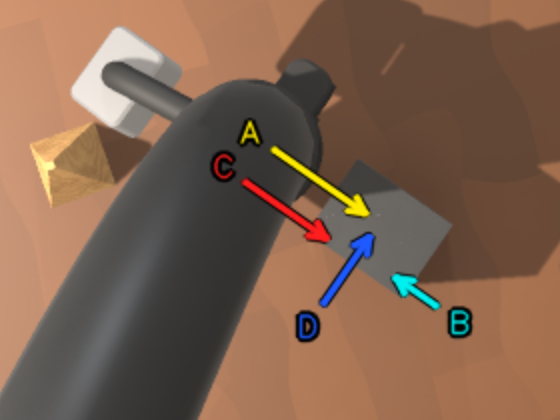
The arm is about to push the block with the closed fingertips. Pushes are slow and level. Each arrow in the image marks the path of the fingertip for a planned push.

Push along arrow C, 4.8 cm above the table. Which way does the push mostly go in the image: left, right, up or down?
right

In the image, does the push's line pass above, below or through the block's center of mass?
Below it

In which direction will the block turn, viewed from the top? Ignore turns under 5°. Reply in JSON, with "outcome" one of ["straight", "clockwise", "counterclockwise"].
{"outcome": "counterclockwise"}
